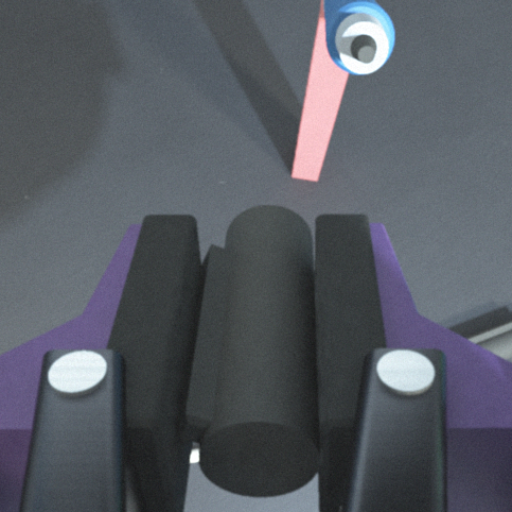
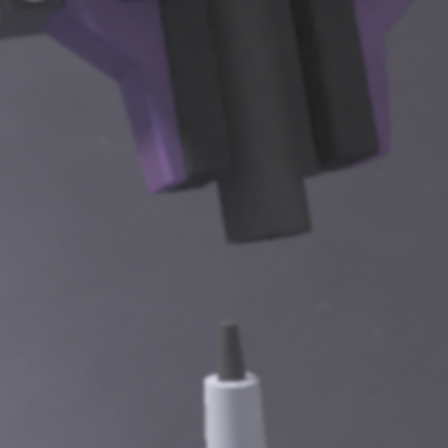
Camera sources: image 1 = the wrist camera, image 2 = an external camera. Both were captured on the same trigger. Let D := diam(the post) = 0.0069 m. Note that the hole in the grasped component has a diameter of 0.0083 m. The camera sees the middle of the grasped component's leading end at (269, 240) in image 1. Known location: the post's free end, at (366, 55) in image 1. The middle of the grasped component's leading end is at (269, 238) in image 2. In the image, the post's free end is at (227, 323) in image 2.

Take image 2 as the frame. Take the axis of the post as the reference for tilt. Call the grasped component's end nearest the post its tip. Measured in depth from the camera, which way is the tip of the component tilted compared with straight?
Toward the camera
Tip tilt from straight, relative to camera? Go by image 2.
13° toward the camera.
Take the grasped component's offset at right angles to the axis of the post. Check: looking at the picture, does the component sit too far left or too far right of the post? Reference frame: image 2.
Too far right
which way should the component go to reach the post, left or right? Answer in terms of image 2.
left
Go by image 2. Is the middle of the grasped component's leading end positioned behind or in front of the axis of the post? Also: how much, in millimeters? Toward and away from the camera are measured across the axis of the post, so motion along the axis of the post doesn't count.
behind, 23.9 mm
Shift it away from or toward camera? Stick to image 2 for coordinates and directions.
Toward
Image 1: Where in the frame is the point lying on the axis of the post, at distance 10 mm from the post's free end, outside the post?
(372, 67)
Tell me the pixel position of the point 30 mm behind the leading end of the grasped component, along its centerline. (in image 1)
(260, 425)
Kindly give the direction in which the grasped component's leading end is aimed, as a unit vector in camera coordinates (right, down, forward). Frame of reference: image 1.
[0.00, -0.65, 0.76]
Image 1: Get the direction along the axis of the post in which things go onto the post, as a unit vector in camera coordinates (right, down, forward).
[0.03, -0.45, 0.89]
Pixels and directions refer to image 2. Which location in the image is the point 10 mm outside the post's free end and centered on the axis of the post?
(222, 236)
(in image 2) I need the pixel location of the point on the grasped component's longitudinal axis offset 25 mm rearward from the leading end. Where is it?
(237, 46)
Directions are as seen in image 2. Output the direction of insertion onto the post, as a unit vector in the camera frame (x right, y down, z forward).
[0.08, 1.00, 0.06]
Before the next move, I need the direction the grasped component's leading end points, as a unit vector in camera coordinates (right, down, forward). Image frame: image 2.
[0.14, 0.98, -0.17]
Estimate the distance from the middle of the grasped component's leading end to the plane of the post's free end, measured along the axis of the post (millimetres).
5.5 mm
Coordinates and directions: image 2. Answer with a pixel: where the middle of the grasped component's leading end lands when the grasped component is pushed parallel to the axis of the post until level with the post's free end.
(272, 280)
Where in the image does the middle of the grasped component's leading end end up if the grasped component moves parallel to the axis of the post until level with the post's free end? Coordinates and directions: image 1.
(272, 225)
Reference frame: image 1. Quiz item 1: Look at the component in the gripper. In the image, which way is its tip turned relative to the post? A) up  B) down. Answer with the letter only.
A
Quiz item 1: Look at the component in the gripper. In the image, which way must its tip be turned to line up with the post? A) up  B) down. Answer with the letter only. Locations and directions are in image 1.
B
